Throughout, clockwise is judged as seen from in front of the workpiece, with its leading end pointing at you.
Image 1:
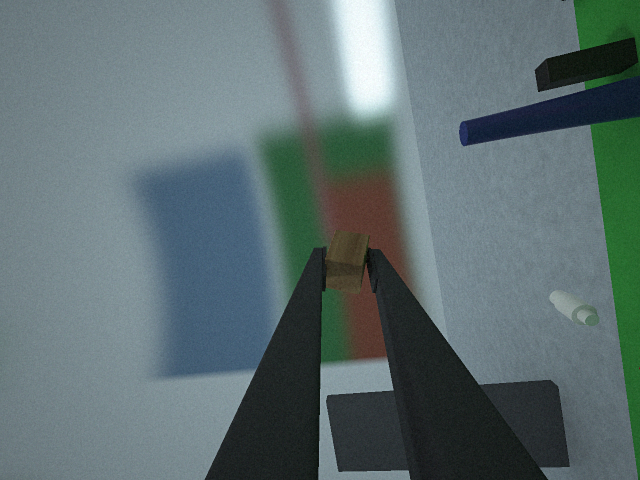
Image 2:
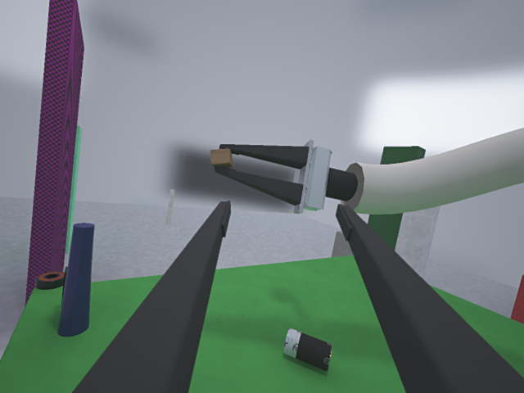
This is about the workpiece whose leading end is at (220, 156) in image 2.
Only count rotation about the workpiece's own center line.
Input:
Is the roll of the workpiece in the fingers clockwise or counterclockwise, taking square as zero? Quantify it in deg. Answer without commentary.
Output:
Counterclockwise, 13.8°
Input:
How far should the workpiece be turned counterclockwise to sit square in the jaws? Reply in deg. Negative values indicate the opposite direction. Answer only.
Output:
-13.8
